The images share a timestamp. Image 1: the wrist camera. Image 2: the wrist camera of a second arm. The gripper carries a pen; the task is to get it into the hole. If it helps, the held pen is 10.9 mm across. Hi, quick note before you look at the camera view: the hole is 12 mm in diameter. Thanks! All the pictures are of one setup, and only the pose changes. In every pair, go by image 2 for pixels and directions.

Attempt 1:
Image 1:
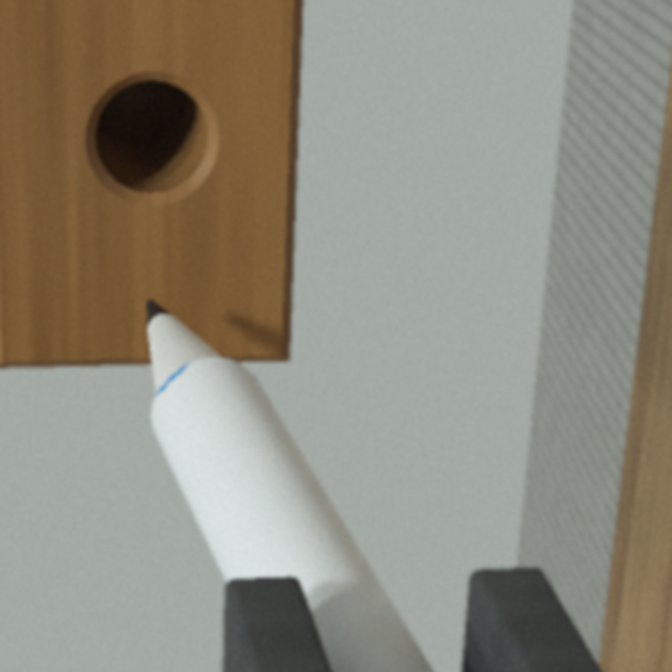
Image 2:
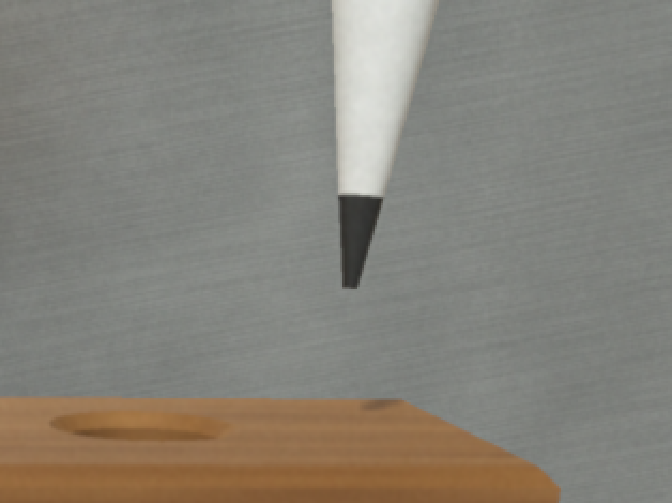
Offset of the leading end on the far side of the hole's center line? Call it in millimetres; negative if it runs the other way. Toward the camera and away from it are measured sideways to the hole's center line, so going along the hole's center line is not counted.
+2.3
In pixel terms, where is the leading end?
(350, 287)
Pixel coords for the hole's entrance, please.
(144, 425)
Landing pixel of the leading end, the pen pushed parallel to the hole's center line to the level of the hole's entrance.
(338, 429)

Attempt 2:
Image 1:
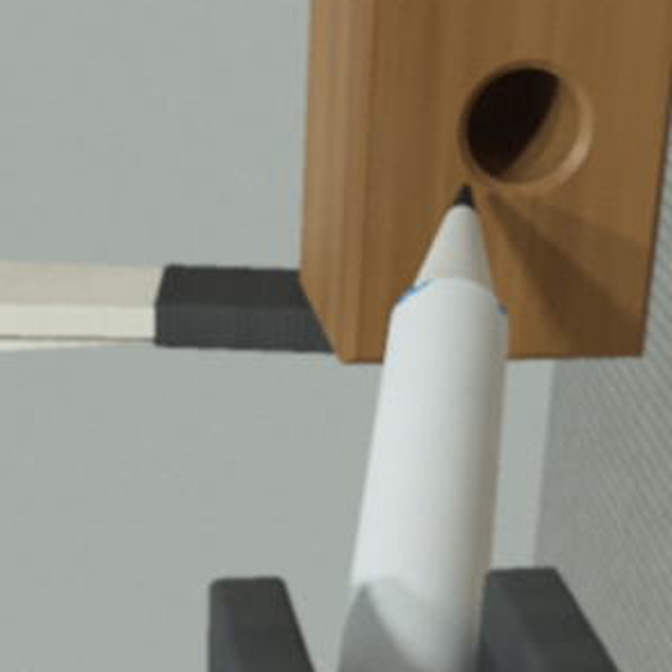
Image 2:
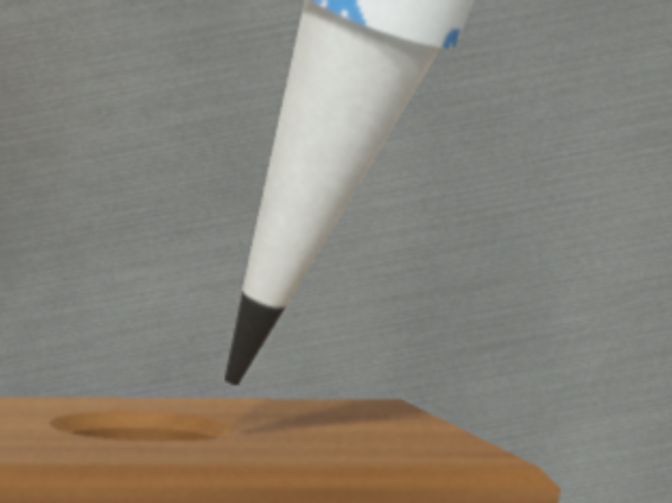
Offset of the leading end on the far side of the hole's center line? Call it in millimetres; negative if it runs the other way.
-5.8
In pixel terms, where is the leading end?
(231, 381)
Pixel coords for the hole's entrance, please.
(144, 425)
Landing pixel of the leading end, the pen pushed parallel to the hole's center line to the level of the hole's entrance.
(227, 441)

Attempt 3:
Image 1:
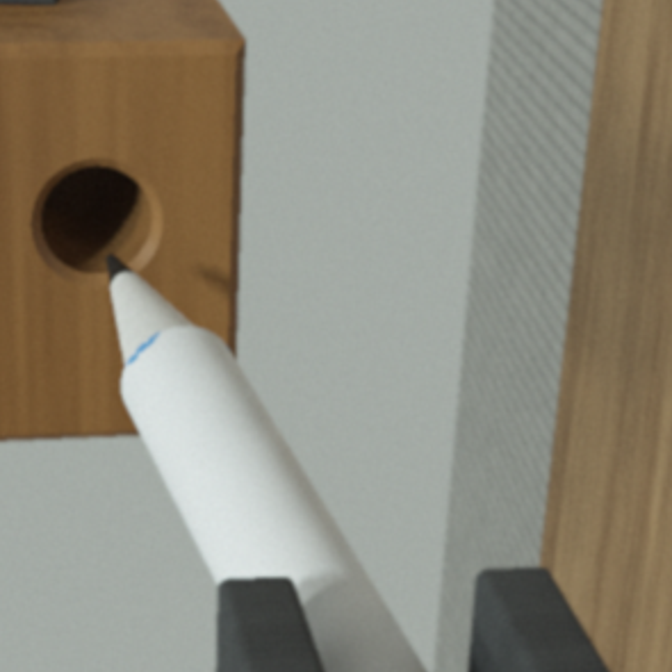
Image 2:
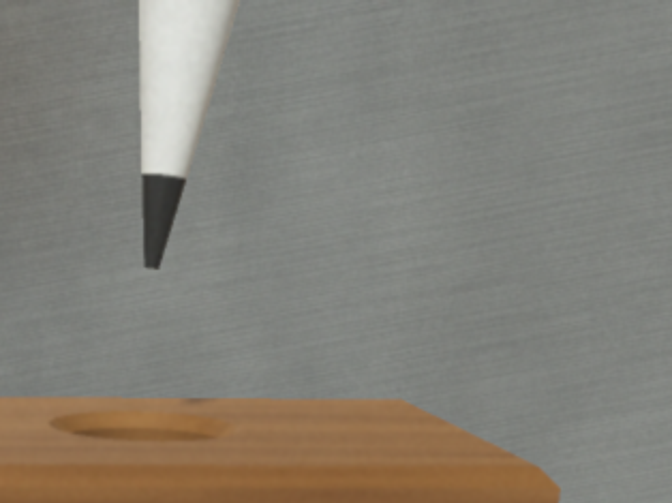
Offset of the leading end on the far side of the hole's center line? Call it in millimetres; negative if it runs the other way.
+0.2
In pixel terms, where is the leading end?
(151, 268)
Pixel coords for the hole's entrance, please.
(144, 425)
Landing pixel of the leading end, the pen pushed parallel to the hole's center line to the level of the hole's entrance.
(144, 425)

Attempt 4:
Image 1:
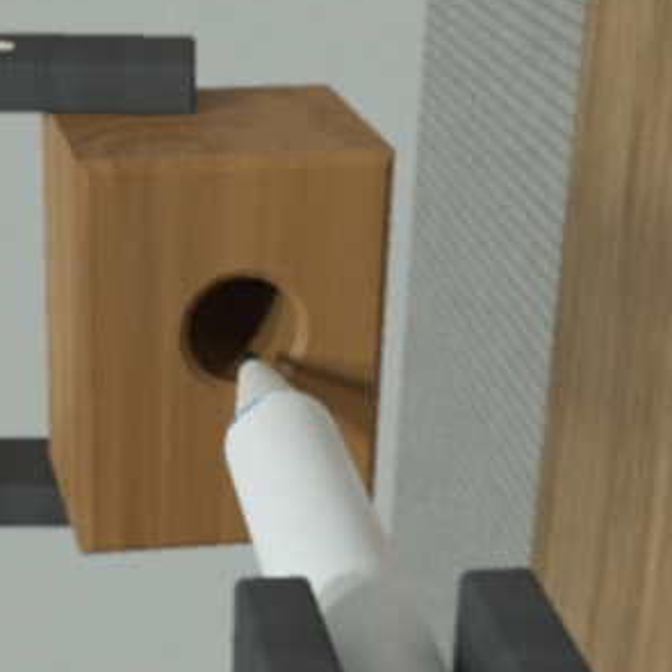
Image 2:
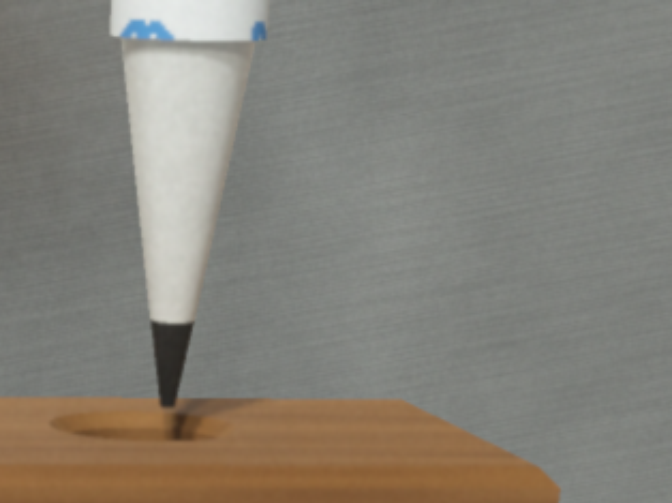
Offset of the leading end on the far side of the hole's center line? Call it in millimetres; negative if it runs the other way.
+0.4
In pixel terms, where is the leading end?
(167, 406)
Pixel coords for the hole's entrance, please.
(144, 425)
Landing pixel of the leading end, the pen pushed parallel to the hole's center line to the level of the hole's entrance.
(166, 425)

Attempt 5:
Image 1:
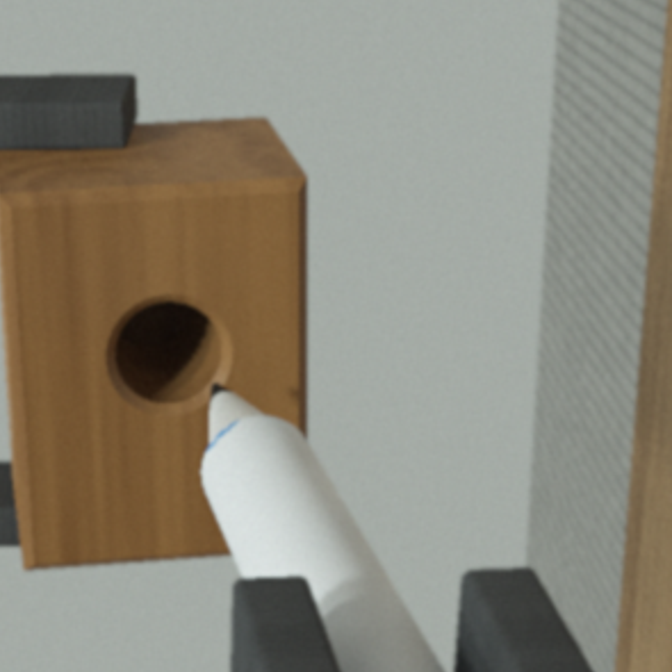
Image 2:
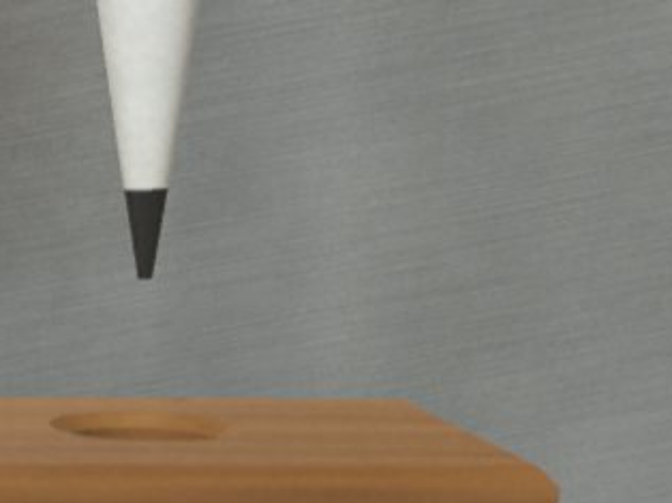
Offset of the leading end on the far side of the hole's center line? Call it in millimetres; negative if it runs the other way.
+3.8
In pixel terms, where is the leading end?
(145, 278)
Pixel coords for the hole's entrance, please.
(144, 425)
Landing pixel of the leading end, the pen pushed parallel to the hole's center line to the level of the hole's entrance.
(138, 417)

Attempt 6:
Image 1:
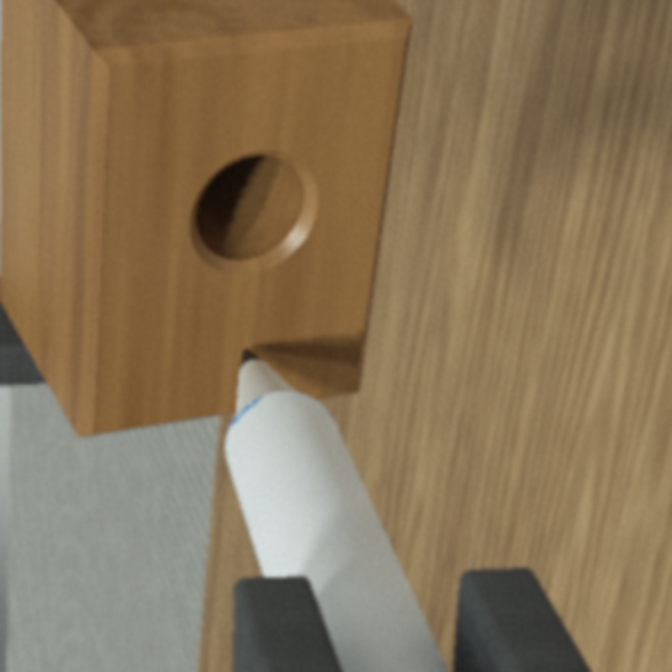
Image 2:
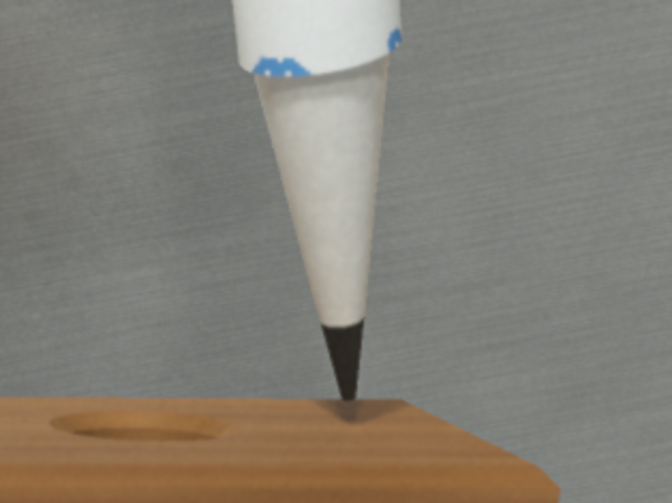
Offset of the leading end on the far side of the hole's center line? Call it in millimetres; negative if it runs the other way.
+3.2
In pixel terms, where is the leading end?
(348, 397)
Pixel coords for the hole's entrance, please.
(144, 425)
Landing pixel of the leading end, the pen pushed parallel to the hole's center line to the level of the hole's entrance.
(346, 427)
